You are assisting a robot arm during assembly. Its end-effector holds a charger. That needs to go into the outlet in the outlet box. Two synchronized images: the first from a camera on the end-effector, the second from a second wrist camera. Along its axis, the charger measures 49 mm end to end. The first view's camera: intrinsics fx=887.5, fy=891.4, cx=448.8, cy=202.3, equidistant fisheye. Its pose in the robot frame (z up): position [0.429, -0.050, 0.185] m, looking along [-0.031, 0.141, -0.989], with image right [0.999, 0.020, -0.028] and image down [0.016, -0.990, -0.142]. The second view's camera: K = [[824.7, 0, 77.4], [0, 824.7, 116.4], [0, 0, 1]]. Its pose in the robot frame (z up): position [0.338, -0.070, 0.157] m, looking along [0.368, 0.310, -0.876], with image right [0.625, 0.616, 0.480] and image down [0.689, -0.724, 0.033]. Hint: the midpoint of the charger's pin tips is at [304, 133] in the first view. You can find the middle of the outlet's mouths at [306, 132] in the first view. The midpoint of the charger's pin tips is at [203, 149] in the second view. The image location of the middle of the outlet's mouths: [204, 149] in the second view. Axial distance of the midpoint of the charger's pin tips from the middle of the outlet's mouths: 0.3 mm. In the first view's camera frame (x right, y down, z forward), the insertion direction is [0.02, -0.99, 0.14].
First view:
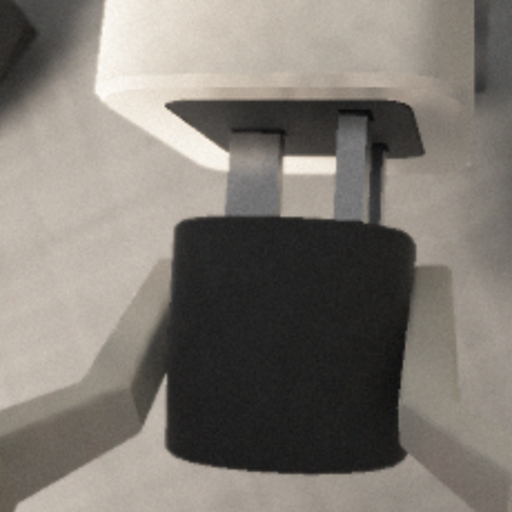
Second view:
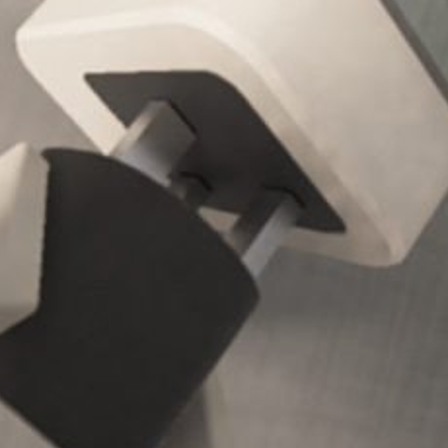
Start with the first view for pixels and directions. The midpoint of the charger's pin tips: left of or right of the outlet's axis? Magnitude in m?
0.0002 m left

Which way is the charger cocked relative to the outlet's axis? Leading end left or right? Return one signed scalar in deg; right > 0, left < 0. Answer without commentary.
1

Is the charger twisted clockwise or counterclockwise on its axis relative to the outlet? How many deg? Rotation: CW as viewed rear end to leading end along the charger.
0 deg
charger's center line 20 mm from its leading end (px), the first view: [297, 262]
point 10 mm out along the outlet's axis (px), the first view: [303, 196]
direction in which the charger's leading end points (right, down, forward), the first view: [0.03, -0.99, 0.15]
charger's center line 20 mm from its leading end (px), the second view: [127, 246]
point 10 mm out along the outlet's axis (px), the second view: [167, 196]
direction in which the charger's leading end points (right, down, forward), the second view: [0.62, -0.72, 0.32]
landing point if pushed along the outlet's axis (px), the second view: [203, 148]
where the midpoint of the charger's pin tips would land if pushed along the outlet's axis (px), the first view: [305, 132]
